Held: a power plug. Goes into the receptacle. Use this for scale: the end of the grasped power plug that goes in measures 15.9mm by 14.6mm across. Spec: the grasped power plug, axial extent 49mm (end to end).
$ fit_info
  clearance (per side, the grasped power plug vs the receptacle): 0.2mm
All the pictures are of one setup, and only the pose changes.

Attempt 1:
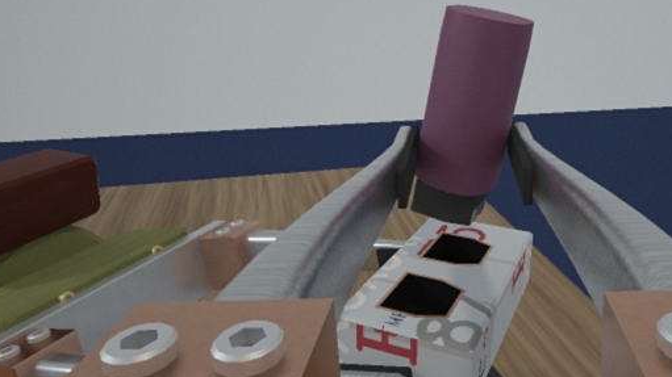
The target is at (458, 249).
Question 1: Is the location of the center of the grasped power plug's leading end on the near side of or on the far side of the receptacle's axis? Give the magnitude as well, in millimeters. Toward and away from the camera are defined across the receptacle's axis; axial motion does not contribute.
7.6 mm to the near side

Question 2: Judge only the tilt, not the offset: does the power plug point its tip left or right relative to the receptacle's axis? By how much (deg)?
8° left

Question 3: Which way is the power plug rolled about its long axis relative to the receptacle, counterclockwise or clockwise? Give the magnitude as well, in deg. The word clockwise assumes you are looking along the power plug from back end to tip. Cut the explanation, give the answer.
1° clockwise

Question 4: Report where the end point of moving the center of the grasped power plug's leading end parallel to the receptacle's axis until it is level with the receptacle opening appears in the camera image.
(446, 262)

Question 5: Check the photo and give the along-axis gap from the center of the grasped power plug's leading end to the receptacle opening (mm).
14.8

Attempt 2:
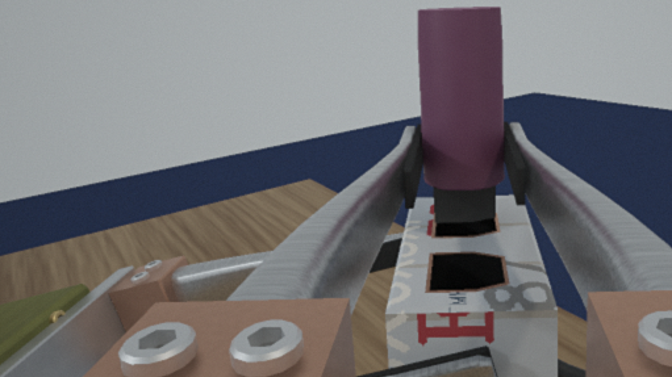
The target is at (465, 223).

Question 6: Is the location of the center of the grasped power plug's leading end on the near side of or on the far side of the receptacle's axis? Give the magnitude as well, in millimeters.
0.0 mm

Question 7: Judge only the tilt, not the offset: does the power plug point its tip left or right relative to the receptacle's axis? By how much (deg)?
0°

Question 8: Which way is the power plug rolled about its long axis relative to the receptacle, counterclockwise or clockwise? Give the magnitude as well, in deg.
0°

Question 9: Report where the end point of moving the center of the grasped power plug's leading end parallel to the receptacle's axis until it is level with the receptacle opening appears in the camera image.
(465, 223)

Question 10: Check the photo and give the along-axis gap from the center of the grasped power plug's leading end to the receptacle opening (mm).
3.4

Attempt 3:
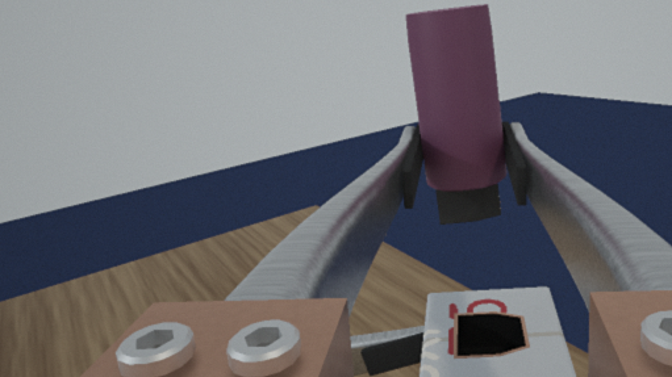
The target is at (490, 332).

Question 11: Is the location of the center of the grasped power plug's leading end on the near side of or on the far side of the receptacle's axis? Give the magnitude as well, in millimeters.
18.5 mm to the far side

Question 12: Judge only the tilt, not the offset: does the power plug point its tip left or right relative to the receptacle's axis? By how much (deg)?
3° right

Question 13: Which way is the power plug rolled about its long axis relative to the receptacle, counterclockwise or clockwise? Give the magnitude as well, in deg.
1° clockwise

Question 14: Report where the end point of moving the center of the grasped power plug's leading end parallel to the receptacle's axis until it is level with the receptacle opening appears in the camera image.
(476, 292)

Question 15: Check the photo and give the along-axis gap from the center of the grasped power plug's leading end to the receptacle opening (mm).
22.6

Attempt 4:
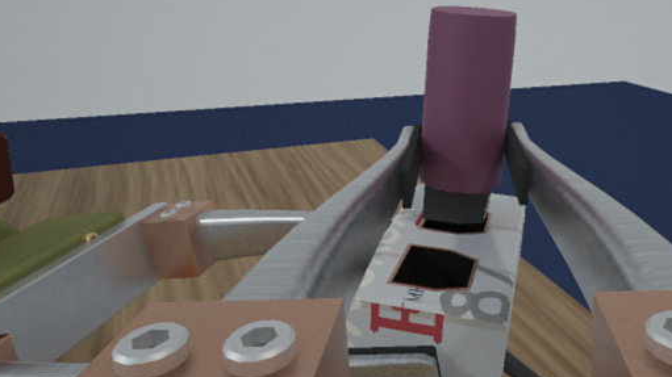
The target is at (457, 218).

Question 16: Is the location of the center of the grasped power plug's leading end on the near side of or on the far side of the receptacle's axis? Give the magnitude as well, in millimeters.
0.1 mm to the near side

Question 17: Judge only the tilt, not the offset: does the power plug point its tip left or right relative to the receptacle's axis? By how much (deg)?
0°

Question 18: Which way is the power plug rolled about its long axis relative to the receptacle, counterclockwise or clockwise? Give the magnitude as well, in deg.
0°

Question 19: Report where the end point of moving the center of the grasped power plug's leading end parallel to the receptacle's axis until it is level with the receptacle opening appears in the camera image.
(457, 218)

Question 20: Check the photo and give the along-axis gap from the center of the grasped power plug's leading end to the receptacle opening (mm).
2.3

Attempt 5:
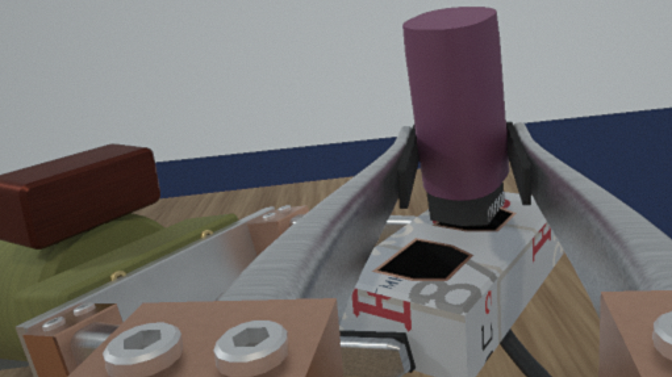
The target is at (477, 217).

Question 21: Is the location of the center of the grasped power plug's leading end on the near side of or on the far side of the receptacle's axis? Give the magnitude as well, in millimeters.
0.9 mm to the far side

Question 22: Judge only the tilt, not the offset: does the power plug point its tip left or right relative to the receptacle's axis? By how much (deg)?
3° right

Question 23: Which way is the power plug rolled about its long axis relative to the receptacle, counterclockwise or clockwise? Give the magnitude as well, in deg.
1° counterclockwise

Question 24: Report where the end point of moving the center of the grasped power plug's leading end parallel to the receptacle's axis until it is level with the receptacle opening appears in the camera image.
(470, 216)

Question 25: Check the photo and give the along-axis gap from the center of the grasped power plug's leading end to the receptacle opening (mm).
1.9

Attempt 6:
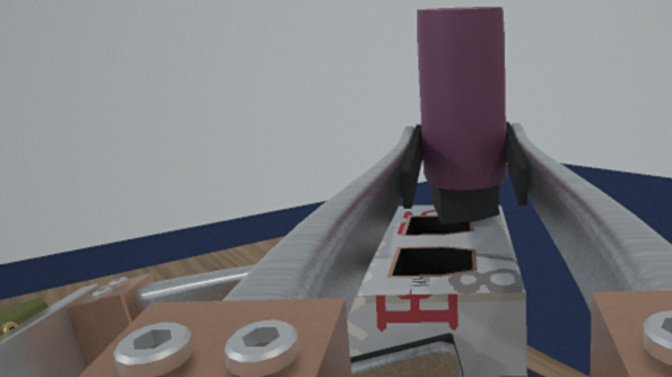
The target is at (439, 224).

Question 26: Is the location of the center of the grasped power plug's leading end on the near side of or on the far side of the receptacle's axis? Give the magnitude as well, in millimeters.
5.2 mm to the far side

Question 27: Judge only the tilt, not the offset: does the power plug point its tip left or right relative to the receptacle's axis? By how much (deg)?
0°

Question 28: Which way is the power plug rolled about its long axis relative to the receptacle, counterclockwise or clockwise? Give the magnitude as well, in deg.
11° counterclockwise

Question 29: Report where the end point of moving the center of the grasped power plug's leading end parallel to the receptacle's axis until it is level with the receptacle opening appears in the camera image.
(465, 218)

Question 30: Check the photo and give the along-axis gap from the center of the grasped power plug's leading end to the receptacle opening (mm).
2.0

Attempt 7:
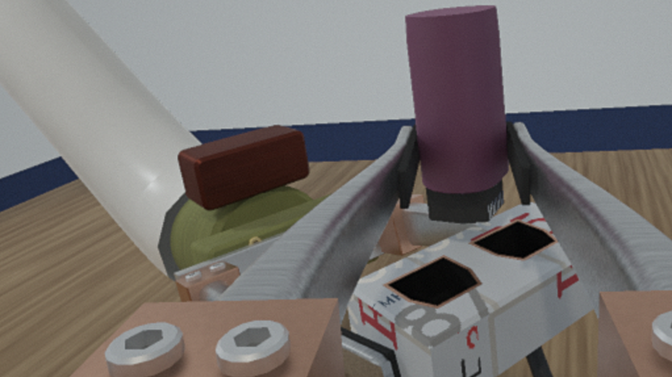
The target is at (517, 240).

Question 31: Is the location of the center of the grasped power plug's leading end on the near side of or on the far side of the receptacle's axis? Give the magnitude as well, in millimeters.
3.9 mm to the far side

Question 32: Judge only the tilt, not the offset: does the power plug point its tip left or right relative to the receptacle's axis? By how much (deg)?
0°

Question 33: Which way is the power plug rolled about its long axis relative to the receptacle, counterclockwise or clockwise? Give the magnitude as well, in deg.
25° counterclockwise

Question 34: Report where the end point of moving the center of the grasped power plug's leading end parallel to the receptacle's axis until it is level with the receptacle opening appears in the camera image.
(471, 236)

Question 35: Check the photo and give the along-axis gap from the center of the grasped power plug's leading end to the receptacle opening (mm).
7.2

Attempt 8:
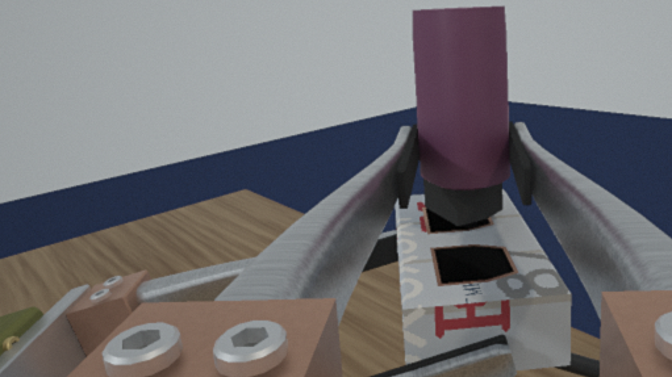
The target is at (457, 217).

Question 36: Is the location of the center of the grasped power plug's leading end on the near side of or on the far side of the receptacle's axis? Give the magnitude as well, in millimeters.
1.1 mm to the near side

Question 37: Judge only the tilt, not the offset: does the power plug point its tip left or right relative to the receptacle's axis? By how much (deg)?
1° right

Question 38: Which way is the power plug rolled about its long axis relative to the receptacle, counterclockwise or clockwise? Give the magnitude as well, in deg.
24° counterclockwise

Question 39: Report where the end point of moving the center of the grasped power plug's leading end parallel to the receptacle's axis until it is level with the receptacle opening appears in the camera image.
(466, 219)

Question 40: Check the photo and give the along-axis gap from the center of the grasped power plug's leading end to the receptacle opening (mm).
2.3
